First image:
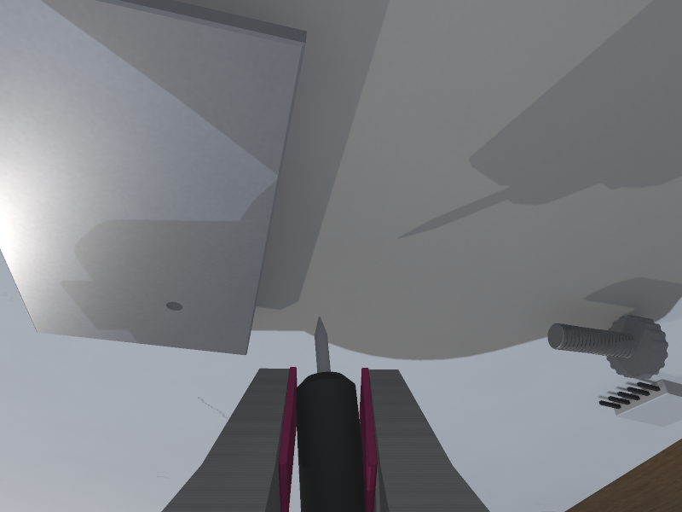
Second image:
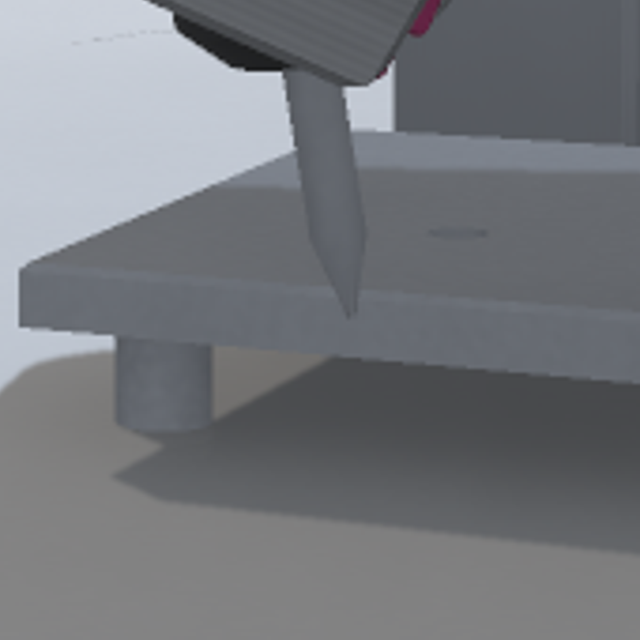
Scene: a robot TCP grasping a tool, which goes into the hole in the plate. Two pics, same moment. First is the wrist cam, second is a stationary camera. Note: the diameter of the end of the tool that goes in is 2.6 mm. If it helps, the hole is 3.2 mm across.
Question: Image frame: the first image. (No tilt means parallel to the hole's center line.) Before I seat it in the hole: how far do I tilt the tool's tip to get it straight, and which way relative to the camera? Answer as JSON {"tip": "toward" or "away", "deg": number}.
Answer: {"tip": "away", "deg": 7}

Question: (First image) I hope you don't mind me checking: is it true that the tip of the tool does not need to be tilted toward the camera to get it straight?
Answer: Yes

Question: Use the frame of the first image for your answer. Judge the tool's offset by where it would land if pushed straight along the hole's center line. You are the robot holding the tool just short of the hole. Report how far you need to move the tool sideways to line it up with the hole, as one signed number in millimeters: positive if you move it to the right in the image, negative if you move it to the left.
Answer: -28.8 mm

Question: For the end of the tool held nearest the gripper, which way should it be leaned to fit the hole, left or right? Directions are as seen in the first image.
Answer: left
